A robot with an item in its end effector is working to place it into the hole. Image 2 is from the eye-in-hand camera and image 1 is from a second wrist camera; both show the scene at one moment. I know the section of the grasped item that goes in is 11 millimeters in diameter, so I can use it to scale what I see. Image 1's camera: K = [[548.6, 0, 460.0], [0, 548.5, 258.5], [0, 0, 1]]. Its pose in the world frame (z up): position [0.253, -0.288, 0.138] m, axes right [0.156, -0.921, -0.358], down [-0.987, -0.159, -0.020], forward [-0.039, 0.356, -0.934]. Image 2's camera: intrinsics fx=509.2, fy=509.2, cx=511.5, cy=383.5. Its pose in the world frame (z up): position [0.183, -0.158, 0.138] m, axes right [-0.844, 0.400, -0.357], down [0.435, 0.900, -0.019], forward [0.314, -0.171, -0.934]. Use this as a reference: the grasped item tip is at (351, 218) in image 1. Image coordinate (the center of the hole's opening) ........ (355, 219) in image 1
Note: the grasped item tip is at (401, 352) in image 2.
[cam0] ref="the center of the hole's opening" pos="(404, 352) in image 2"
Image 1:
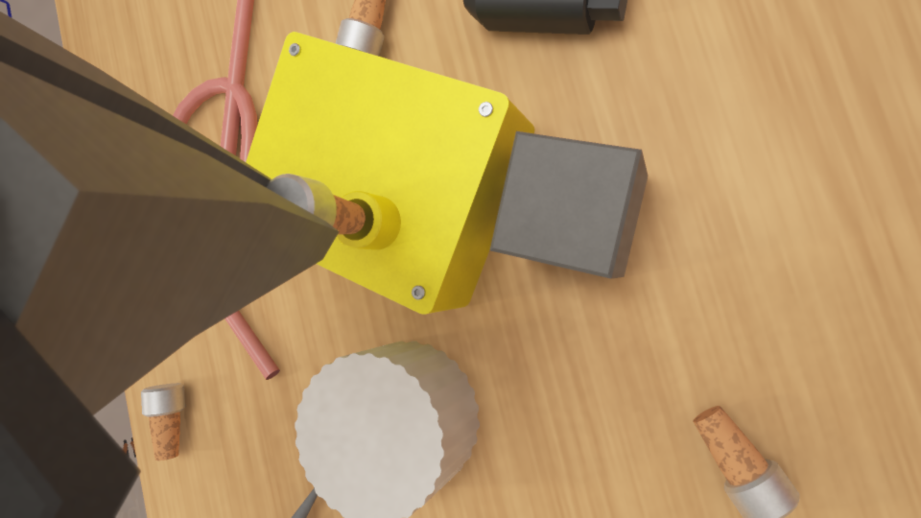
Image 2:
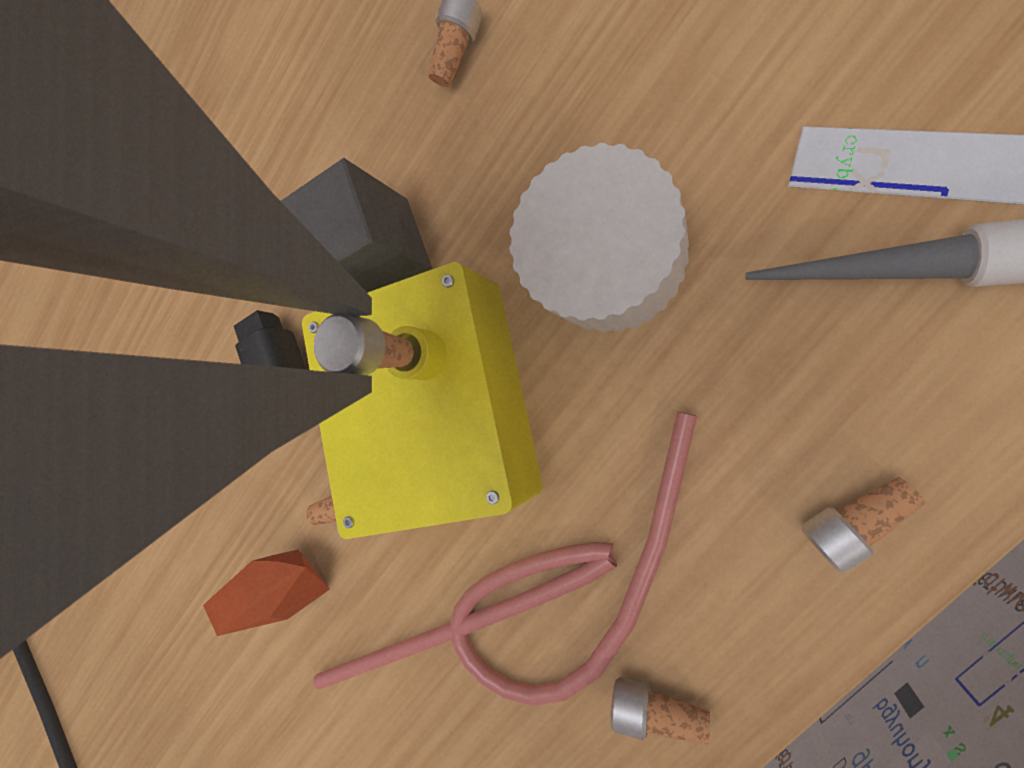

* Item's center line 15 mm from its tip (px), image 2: (369, 348)
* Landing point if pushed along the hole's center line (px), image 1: (355, 219)
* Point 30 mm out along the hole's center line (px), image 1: (283, 207)
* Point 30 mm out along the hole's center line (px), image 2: (336, 343)
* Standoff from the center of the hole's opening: 0.0018 m
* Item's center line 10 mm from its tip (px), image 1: (330, 214)
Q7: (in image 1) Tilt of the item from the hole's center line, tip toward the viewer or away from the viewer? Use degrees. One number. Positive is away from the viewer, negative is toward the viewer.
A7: 0
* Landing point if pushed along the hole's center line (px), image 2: (404, 353)
